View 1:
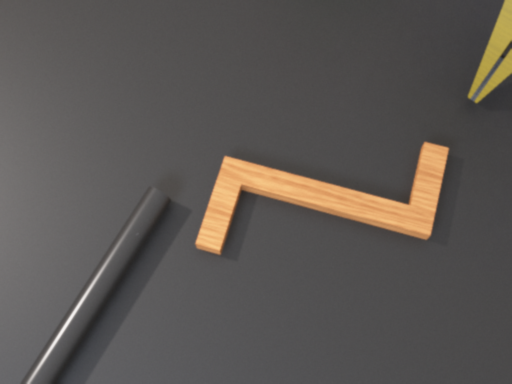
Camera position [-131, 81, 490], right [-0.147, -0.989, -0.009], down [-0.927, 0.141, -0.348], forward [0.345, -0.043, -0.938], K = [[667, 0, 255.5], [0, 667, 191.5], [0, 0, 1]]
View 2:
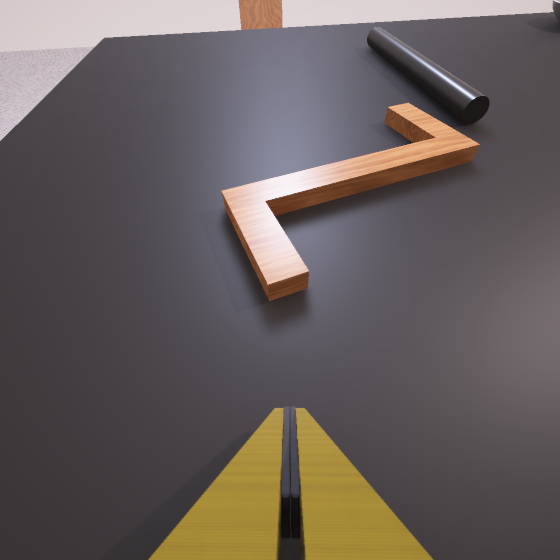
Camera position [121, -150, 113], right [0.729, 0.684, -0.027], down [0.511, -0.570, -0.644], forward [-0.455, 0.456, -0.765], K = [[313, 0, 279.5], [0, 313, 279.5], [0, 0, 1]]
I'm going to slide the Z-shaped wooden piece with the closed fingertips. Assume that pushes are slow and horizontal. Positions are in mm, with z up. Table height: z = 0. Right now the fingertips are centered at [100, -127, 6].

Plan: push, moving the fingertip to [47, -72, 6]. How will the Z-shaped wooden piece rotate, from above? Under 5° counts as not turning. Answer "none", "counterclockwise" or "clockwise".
clockwise
